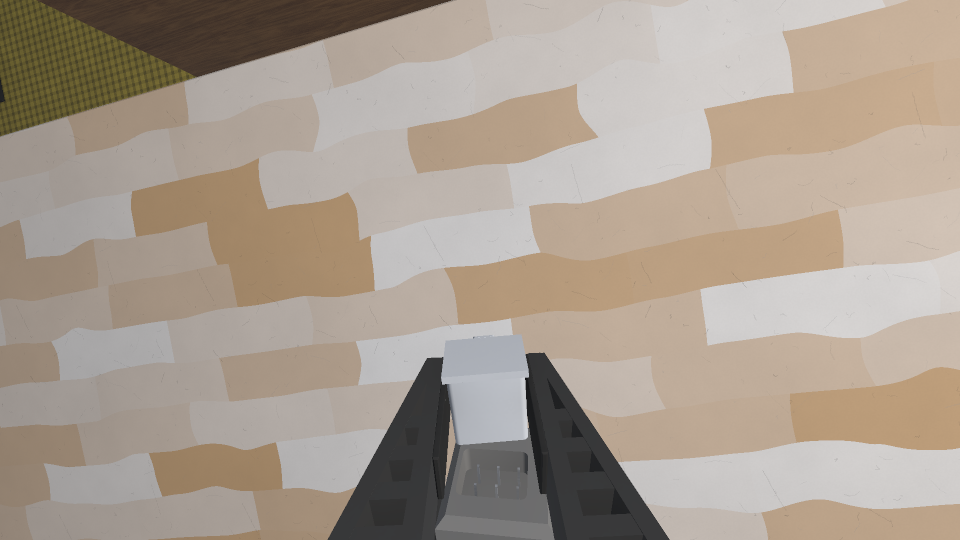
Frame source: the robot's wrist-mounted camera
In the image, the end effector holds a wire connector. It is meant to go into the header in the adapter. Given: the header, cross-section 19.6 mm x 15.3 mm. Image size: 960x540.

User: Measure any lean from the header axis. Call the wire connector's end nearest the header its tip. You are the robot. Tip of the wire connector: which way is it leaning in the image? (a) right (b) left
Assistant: a
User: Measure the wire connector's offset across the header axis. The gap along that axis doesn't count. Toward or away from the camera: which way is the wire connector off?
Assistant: Away from the camera
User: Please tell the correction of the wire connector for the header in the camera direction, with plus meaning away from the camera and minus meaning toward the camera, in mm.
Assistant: -1.8 mm
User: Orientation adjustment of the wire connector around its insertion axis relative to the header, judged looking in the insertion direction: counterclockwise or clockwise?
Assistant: clockwise
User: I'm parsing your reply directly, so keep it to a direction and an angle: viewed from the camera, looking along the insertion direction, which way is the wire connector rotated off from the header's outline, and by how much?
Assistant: counterclockwise 9°
